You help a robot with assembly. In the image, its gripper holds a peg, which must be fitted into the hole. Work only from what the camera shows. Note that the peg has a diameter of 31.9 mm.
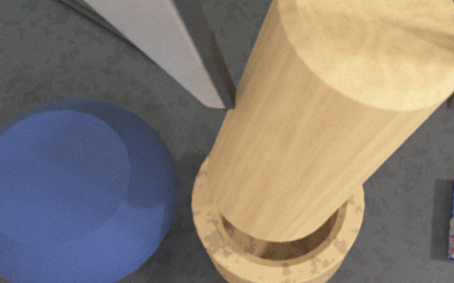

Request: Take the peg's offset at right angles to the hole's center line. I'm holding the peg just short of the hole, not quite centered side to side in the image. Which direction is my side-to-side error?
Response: Leftward.

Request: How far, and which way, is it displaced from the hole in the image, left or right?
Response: 1.8 mm left

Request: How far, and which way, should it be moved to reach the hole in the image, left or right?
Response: 1.8 mm right

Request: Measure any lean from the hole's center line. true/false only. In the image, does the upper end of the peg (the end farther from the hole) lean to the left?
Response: false

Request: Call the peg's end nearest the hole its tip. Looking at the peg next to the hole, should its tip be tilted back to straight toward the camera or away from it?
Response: Its tip should be tilted back away from the camera.

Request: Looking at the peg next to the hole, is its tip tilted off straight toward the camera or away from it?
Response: Its tip is tilted off toward the camera.

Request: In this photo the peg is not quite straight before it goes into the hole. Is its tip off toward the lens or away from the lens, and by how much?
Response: Toward the lens, 7°
